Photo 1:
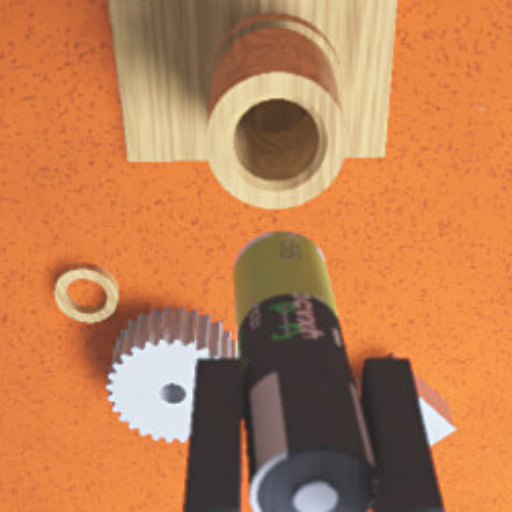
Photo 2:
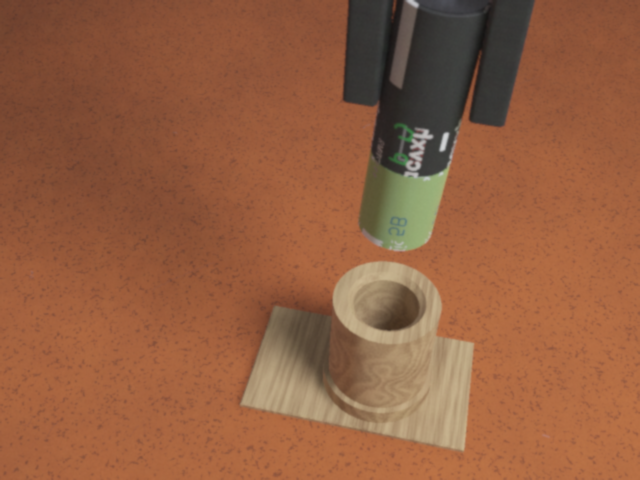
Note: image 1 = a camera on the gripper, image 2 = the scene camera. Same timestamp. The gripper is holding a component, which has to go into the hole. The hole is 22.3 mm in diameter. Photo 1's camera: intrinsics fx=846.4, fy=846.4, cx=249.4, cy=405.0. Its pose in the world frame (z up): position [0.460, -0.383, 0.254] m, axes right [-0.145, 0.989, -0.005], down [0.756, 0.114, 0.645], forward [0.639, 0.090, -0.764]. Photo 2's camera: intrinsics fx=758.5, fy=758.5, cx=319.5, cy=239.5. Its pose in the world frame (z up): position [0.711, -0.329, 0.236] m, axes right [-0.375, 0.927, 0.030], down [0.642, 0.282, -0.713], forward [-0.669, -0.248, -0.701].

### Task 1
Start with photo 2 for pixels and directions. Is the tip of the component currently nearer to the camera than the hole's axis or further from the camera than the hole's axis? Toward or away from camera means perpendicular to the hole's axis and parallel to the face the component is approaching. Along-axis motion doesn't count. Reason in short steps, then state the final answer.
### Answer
Photo 2: leading end at (394, 225), hole at (387, 300)
Photo 1: leading end at (278, 271), hole at (276, 144)
Let g be the gap along the axis, d the offset away from photo 2's camera, and s the offset to the right in photo 2
s ≈ -0.9 mm
In photo 2 it looks 21.3 mm out along the axis: 0.66 g + 0.75 d = 21.3
In photo 1 it looks 27.3 mm out along the axis: 0.39 g - 0.92 d - 0.01 s = 27.3
Solving: g = 44.5 mm, d = -10.8 mm
Answer: nearer
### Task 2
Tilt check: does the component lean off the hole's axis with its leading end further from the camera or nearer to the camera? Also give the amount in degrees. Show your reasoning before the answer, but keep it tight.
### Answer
If it were straight, the component would be seen about 47° from end-on
It's seen about 48° from end-on
Its tail end leans 48 - 47 = 1° further from the camera, so its leading end points nearer to the camera
Answer: nearer, 1°
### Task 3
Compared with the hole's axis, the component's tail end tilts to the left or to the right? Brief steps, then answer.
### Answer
Leading end at (394, 225)
50 mm back along its center line: (428, 71)
If it were straight, that would be at (415, 70)
The difference has a component of 13.1 px to the right
At about 4.27 px/mm, that's 13.1 / 4.27 = 3.1 mm
Its tail end leans asin(3.1 / 50) = 4° that way, so its leading end points to the left
Answer: right
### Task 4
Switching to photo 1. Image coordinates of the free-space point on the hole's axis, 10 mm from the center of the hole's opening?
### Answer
(277, 161)
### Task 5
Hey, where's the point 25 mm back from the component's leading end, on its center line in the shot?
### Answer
(289, 335)
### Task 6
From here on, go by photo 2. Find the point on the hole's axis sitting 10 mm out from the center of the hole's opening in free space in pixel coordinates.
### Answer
(389, 280)
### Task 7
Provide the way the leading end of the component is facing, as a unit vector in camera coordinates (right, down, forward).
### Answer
[-0.09, 0.71, 0.70]
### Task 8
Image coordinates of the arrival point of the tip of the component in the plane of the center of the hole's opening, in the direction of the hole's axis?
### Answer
(381, 325)
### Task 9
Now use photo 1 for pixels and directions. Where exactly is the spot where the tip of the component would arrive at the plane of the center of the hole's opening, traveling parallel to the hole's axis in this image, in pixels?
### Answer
(275, 183)
